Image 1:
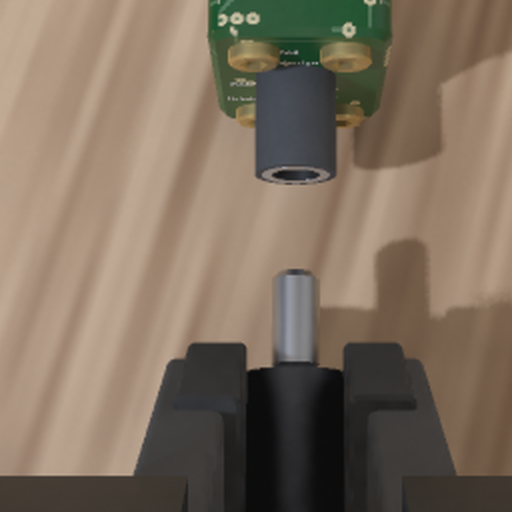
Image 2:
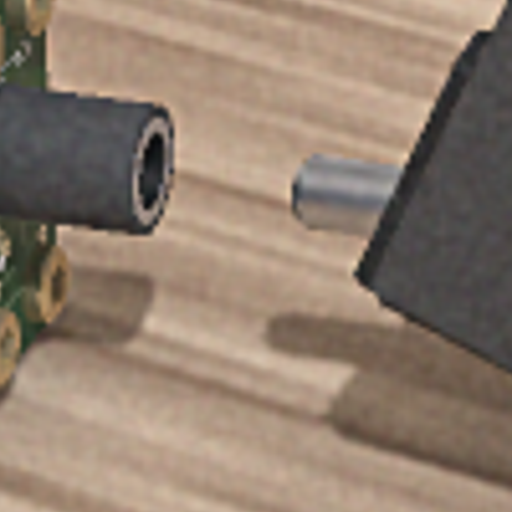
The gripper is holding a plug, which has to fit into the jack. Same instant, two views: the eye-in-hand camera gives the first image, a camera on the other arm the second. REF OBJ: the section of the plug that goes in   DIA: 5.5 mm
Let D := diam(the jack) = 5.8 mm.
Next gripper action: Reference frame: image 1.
It's lined up and straight, so push it straight in.
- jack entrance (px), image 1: (295, 174)
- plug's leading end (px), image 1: (295, 272)
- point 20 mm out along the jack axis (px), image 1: (295, 350)
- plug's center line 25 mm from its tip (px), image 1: (294, 506)
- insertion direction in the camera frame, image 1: [0.00, -0.92, 0.39]
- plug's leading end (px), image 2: (299, 189)
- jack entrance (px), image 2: (152, 170)
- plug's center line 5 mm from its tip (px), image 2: (365, 199)
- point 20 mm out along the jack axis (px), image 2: (413, 206)
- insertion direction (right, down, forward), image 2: [-0.96, -0.15, 0.24]
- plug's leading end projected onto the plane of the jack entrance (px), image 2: (152, 169)
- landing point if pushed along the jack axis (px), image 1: (295, 174)
